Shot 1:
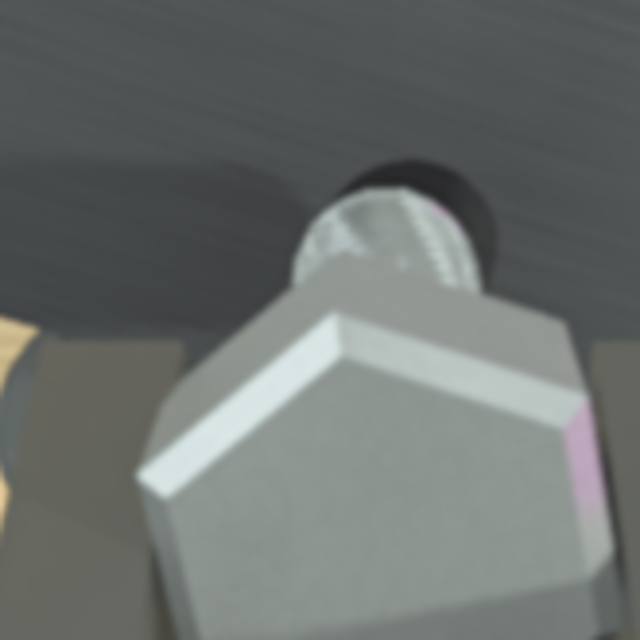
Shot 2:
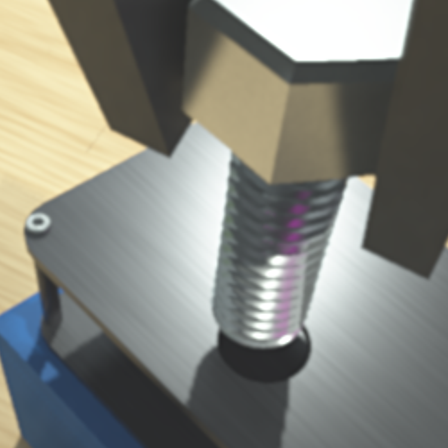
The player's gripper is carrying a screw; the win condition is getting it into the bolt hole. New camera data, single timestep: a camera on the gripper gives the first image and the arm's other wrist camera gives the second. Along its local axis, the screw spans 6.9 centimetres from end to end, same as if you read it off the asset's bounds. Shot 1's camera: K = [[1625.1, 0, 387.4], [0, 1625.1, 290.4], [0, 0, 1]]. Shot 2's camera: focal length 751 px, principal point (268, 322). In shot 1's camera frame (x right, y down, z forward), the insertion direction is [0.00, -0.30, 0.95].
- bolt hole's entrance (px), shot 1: (409, 246)
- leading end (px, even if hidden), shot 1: (386, 275)
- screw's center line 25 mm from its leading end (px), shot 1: (385, 351)
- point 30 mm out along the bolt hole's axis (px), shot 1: (413, 331)
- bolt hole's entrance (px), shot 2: (264, 341)
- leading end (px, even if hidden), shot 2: (258, 309)
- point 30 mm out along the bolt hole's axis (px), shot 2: (287, 249)
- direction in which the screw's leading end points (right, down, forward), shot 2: [-0.14, 0.57, 0.81]
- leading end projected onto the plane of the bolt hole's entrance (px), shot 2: (252, 337)
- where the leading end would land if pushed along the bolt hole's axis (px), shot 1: (386, 249)

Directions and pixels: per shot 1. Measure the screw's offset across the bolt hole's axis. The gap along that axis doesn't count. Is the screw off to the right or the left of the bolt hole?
It's off to the left.

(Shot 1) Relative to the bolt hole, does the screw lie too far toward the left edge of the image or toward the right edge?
It lies too far toward the left edge.

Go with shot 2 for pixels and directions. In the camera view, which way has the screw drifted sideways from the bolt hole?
To the left

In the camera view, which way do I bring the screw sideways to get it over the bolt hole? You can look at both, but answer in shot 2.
To the right
